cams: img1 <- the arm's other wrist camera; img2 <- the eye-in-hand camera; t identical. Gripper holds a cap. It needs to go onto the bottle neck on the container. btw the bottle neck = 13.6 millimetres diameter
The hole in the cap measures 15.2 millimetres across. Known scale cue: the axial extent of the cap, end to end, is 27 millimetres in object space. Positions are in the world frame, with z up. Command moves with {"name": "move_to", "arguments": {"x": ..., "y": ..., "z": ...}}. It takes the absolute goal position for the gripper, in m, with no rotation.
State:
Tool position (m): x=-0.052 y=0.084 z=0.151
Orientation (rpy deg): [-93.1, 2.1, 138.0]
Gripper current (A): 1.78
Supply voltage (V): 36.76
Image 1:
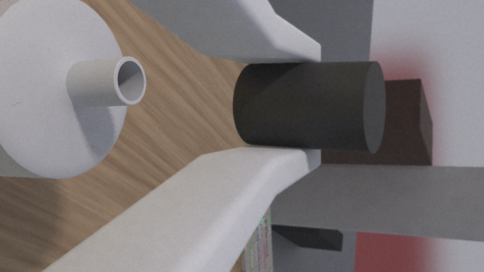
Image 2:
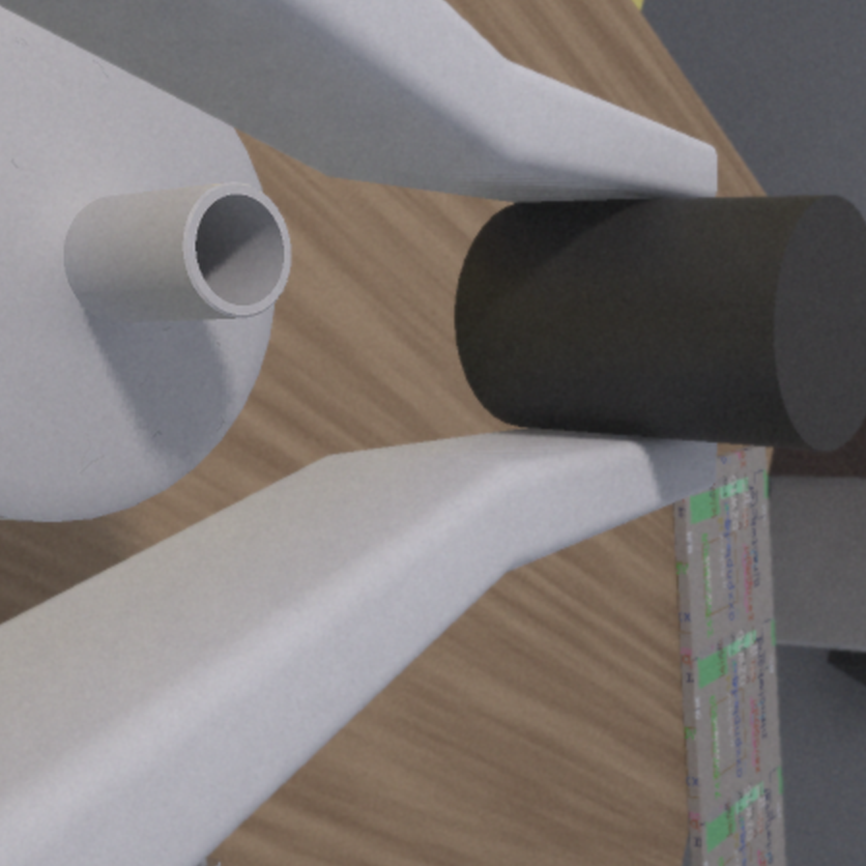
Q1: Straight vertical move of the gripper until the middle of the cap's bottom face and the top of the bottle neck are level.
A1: {"name": "move_to", "arguments": {"x": -0.052, "y": 0.084, "z": 0.111}}
